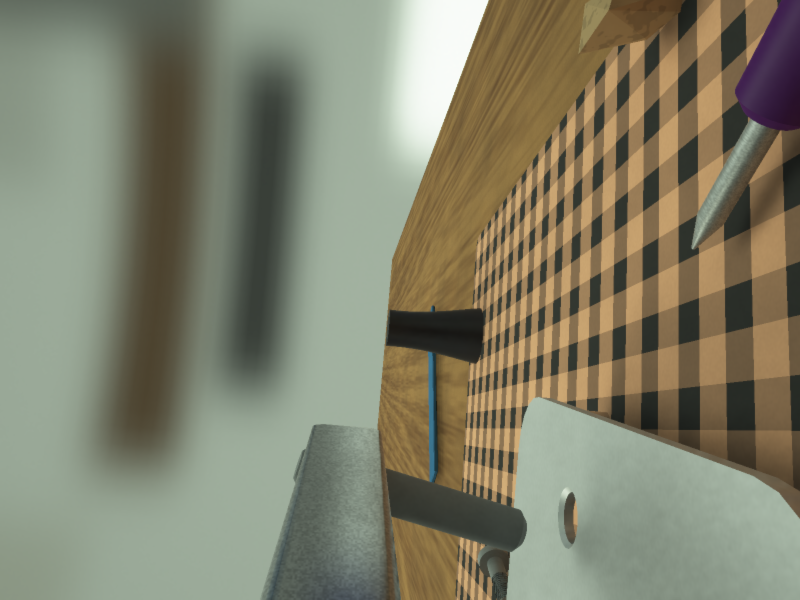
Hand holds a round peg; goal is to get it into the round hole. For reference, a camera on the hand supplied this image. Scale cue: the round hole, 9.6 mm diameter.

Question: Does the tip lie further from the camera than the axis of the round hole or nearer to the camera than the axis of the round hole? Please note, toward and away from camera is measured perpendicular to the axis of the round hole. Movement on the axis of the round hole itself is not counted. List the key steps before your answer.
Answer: Tip at x=520, y=532, round hole at x=567, y=517
Gap along the axis ≈ 9.8 mm
Pushed straight in, it lands at x=571, y=536
Its miss has a component of 4.2 px nearer to the camera
Scale that way ≈ 1.75 px/mm
Offset = 4.2 / 1.75 = 2.4 mm
So: Nearer
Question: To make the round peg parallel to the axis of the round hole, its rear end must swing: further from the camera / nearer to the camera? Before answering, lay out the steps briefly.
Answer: If it were straight, the round peg would be seen about 75° from end-on
It's seen about 67° from end-on
Its rear end leans 75 - 67 = 8° nearer to the camera, so its tip points further from the camera
So: Further
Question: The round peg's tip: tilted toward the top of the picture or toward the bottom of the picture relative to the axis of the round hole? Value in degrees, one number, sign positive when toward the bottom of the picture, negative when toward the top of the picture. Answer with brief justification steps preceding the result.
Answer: Tip at x=520, y=532
30 mm back along its center line: x=370, y=486
If it were straight, that would be at x=361, y=521
The difference has a component of 34.8 px toward the top of the picture
At about 5.71 px/mm, that's 34.8 / 5.71 = 6.1 mm
Its rear end leans asin(6.1 / 30) = 12° that way, so its tip points toward the bottom of the picture
So: 12
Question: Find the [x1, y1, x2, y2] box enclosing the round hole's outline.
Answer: [559, 491, 575, 543]
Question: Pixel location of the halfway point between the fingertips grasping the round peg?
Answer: x=343, y=460
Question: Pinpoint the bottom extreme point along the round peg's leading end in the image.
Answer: x=518, y=546
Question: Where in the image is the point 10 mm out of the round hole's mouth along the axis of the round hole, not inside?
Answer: x=516, y=513
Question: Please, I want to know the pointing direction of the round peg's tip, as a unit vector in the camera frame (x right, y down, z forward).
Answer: [0.94, 0.32, 0.13]
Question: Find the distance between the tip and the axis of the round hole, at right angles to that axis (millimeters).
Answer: 4.1
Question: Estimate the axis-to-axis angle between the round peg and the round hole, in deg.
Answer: 14
